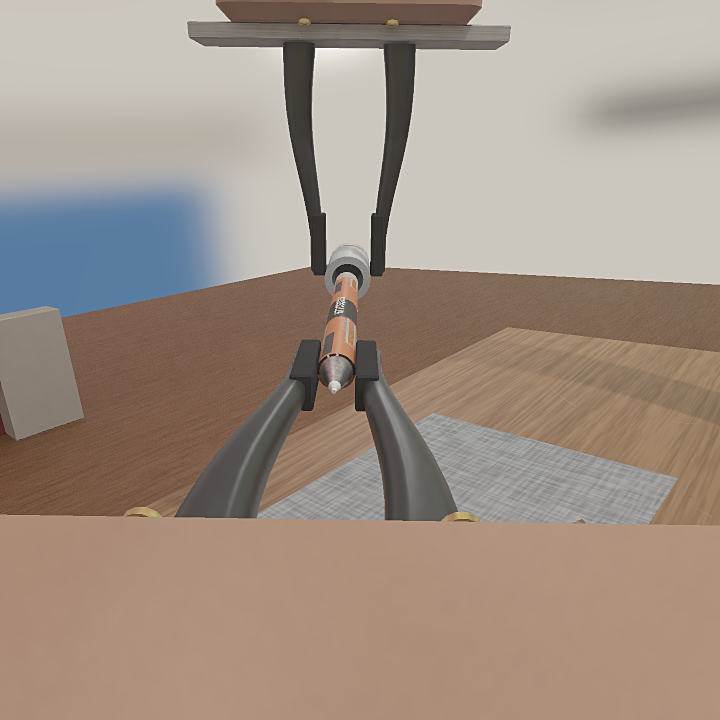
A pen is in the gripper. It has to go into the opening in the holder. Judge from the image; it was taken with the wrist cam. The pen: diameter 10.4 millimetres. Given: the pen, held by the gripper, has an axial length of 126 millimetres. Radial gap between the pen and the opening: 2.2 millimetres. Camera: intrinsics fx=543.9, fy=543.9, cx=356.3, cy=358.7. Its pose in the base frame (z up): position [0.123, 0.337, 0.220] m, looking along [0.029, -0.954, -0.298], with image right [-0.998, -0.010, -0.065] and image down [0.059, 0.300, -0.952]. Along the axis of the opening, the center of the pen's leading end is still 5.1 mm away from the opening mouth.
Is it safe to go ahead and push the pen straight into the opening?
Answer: Yes. It's lined up and straight, so guide it straight in.
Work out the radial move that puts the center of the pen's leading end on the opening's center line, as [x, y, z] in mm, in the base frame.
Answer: [-0.3, 0.0, 0.5]
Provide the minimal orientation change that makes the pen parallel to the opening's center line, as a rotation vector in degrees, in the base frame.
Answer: [0, 0, 0]
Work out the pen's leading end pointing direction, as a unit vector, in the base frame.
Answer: [0.00, -1.00, 0.05]
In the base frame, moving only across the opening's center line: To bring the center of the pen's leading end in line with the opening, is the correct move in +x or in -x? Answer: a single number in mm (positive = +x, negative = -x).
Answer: 0
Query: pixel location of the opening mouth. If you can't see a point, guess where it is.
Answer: (347, 279)
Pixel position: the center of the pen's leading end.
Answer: (346, 282)
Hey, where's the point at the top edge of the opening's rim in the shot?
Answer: (347, 263)
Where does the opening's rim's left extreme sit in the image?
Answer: (331, 279)
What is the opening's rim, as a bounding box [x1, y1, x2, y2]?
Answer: [331, 263, 363, 294]
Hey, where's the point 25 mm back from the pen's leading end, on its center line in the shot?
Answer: (345, 295)
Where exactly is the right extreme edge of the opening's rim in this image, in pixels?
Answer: (363, 279)
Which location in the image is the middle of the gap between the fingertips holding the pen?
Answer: (338, 355)
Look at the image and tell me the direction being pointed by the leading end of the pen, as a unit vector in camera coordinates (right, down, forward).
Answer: [0.01, -0.34, 0.94]
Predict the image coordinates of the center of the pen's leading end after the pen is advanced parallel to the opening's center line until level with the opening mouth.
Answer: (346, 280)
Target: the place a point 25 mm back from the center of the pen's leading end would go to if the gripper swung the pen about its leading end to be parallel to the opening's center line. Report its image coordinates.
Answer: (345, 295)
